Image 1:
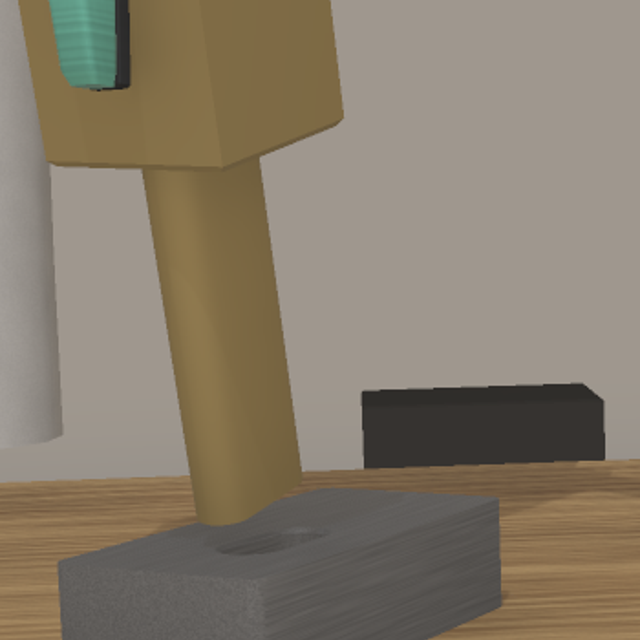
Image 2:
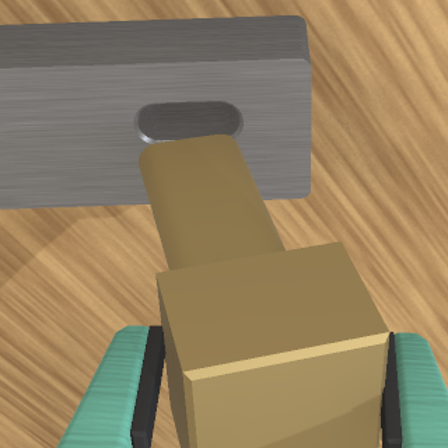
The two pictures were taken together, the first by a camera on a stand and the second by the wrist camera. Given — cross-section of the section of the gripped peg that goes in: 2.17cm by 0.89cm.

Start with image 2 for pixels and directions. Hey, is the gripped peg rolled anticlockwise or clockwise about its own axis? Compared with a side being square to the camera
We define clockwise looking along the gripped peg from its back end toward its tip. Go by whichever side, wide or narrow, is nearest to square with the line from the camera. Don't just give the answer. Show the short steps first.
Across its tip, its midline runs from [139, 163] to [238, 149]
Square to the camera, that would run from [141, 173] to [236, 139]
So it's rolled about 14° clockwise
Answer: clockwise
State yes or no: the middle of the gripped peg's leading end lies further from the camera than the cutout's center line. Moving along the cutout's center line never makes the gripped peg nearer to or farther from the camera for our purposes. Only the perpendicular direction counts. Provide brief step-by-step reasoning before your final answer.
Image 2: tip at [189, 156], cutout at [188, 123]
Image 1: tip at [250, 497], cutout at [274, 540]
Let g be the gap along the axis, d the offset away from image 2's camera, and s the offset to the right in image 2
s ≈ 0.5 mm
In image 2 it looks 6.9 mm out along the axis: 0.55 g + 0.83 d = 6.9
In image 1 it looks 6.7 mm out along the axis: 0.98 g + 0.12 d - 0.13 s = 6.7
Solving: g = 6.4 mm, d = 4.1 mm
Answer: yes
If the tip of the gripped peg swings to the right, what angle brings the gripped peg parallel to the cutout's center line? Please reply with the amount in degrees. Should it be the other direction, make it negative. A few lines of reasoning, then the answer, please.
Tip at [189, 156]
50 mm back along its center line: [244, 306]
If it were straight, that would be at [178, 324]
The difference has a component of 64.4 px to the right
At about 5.78 px/mm, that's 64.4 / 5.78 = 11.1 mm
Its back end leans asin(11.1 / 50) = 13° that way, so its tip points to the left
Answer: +13
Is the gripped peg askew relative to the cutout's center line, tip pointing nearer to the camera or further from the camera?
further
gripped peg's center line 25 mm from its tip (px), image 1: [228, 342]
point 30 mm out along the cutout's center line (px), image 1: [266, 344]
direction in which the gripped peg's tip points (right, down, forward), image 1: [0.09, 0.93, 0.36]
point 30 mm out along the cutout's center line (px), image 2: [182, 211]
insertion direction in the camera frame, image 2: [-0.03, -0.67, 0.74]
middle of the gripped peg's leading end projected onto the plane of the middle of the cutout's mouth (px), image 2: [190, 139]
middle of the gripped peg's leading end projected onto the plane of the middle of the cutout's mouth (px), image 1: [252, 539]
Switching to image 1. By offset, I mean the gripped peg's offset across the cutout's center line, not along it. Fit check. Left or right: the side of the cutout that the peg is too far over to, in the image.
Left
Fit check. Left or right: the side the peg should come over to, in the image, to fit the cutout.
Right
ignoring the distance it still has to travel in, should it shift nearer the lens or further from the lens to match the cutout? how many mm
nearer the lens, 2.3 mm
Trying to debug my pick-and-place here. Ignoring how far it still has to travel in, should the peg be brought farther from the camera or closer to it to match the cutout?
Closer
